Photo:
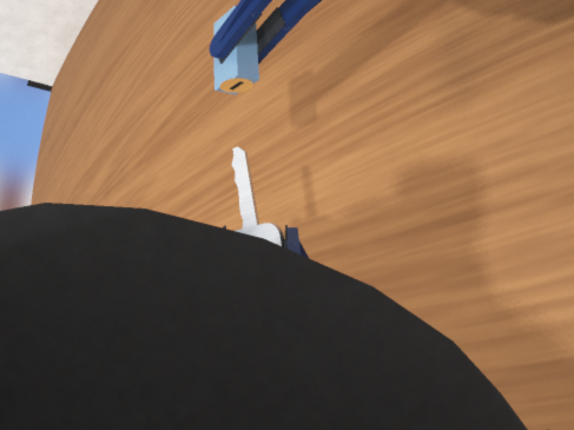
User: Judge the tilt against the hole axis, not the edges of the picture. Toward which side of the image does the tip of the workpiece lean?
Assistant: Left
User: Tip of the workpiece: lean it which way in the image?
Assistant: Right
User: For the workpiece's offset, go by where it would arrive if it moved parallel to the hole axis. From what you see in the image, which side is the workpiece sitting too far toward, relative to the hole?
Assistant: The left
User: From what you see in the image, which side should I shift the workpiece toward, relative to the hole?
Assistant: The right
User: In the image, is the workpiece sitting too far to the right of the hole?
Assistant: No
